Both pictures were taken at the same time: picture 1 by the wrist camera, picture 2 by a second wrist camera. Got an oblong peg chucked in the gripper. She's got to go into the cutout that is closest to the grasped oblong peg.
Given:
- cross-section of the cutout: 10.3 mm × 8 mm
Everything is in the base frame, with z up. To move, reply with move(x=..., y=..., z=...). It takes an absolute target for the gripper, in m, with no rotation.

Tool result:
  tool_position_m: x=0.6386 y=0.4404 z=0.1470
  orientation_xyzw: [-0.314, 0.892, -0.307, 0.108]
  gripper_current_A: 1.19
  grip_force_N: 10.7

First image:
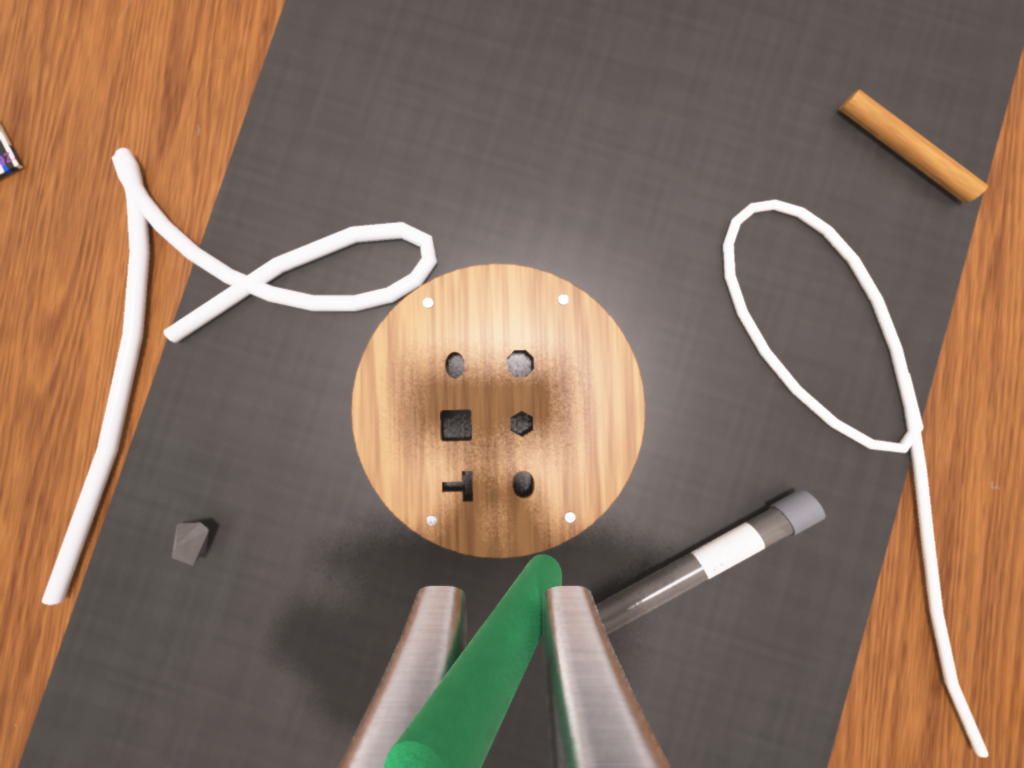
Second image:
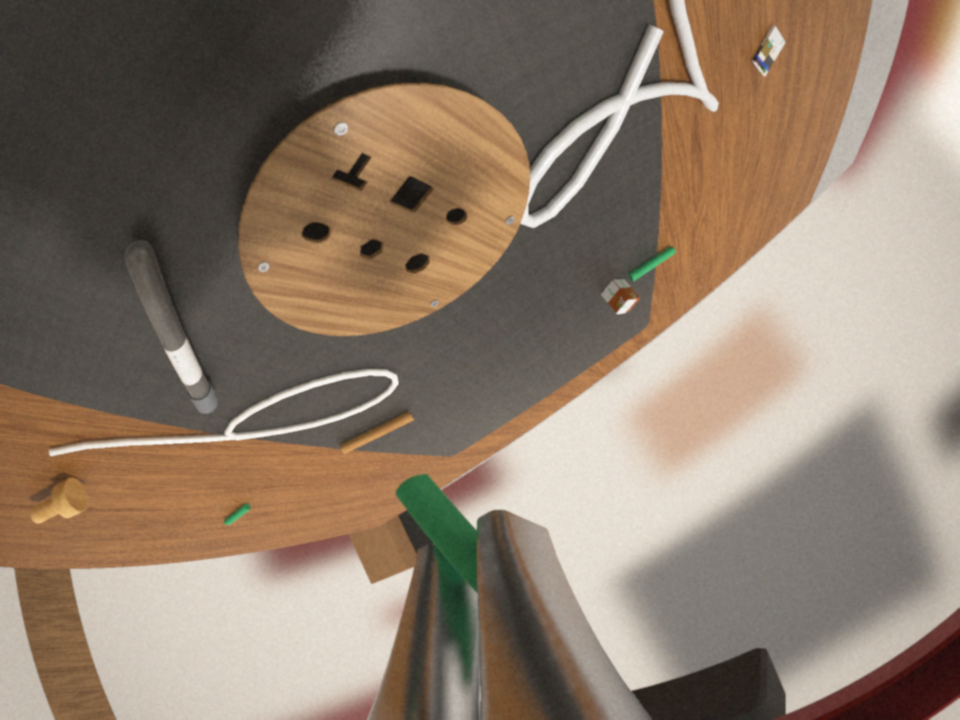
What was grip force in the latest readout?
10.7 N

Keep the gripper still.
move(x=0.6386, y=0.4404, z=0.1470)
